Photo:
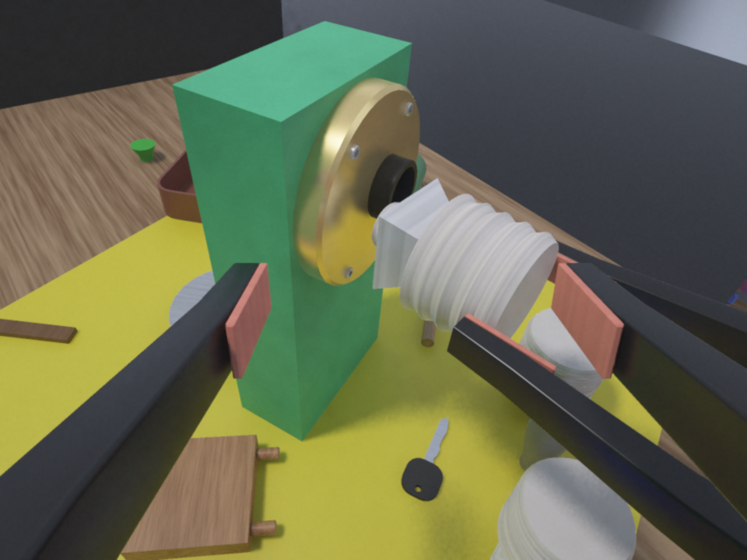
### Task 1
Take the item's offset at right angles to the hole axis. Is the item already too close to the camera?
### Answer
Yes
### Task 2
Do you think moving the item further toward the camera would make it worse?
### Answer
Yes
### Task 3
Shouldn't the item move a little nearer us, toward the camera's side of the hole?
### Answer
No
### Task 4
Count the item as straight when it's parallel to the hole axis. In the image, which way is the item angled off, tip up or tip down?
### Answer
Tip up
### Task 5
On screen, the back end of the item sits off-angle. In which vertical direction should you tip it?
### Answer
Up
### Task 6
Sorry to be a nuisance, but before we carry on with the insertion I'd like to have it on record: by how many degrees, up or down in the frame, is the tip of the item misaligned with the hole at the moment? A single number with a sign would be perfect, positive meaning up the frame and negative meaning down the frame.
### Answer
+7°
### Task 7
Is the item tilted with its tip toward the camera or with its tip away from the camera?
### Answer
It's tilted 9° with its tip away from the camera.
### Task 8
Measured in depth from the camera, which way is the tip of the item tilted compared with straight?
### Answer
Away from the camera
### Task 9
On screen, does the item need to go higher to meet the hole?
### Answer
Yes
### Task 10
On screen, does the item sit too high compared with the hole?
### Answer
No
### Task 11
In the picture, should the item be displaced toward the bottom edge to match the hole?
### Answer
No
